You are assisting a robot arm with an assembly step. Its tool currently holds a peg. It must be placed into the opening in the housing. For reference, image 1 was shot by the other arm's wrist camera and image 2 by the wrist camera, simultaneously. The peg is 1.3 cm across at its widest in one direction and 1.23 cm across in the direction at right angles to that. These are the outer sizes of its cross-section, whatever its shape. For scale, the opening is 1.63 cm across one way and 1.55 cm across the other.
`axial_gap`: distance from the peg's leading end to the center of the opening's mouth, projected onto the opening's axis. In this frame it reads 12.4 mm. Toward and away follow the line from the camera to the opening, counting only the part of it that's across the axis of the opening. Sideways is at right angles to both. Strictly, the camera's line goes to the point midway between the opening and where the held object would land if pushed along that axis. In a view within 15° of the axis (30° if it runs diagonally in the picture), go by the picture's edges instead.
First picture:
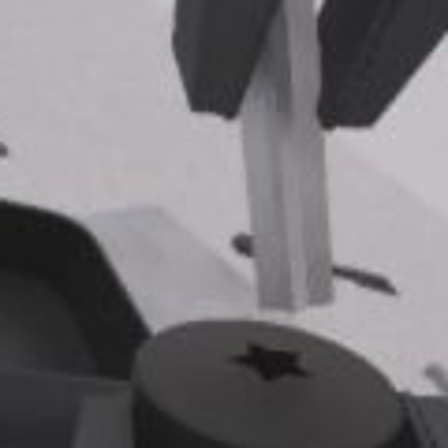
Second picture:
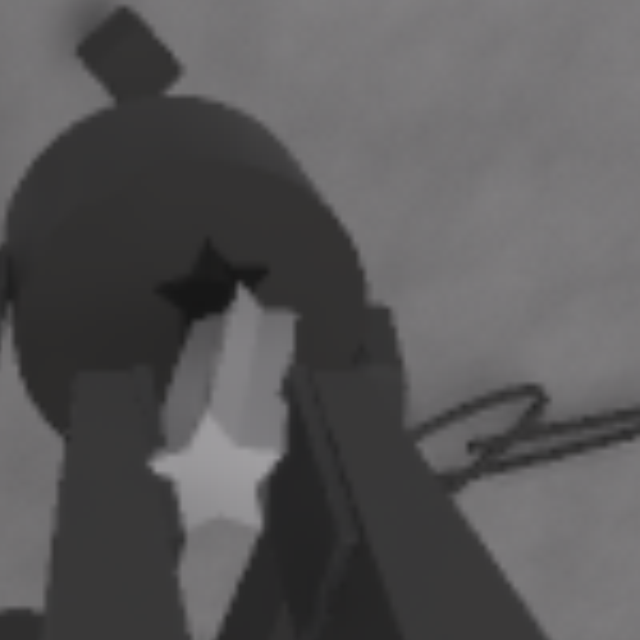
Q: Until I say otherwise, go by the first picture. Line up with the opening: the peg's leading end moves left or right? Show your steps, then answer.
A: Leading end at (296, 302), opening at (271, 362)
Gap along the axis ≈ 12.4 mm
Pushed straight in, it lands at (281, 362)
Its miss has a component of 10.0 px right
Scale that way ≈ 5.53 px/mm
Offset = 10.0 / 5.53 = 1.8 mm
=> left
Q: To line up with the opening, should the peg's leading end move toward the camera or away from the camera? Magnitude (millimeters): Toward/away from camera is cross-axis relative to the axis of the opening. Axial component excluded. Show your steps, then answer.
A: The first picture: leading end at (296, 302), opening at (271, 362)
The second picture: leading end at (245, 333), opening at (212, 295)
Let g be the gap along the axis, d the offset away from the first picture's camera, and s the offset to the right in the first picture
s ≈ 1.8 mm
In the first picture it looks 11.4 mm out along the axis: 0.89 g + 0.45 d = 11.4
In the second picture it looks 1.8 mm across the axis (right is positive): 0.8 d + 0.6 s = 1.8
Solving: g = 12.4 mm, d = 0.9 mm
=> toward, 0.9 mm
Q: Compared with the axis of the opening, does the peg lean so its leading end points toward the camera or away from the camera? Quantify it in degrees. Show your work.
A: If it were straight, the peg would be seen about 67° from end-on
It's seen about 70° from end-on
Its back end leans 70 - 67 = 3° away from the camera, so its leading end points toward the camera
=> toward, 3°
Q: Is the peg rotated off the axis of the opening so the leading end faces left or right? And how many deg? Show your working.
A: Leading end at (296, 302)
30 mm back along its center line: (283, 131)
If it were straight, that would be at (340, 133)
The difference has a component of 56.3 px left
At about 6.29 px/mm, that's 56.3 / 6.29 = 9.0 mm
Its back end leans asin(9.0 / 30) = 17° that way, so its leading end points right
=> right, 17°
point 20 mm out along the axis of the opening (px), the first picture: (296, 262)
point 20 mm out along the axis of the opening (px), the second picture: (241, 358)
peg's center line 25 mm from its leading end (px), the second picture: (234, 387)
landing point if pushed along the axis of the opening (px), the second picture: (227, 295)
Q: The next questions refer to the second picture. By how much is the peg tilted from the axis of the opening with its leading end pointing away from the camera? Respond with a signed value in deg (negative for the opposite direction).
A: +15
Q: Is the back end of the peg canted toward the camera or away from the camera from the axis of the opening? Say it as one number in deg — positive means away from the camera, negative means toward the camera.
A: -15
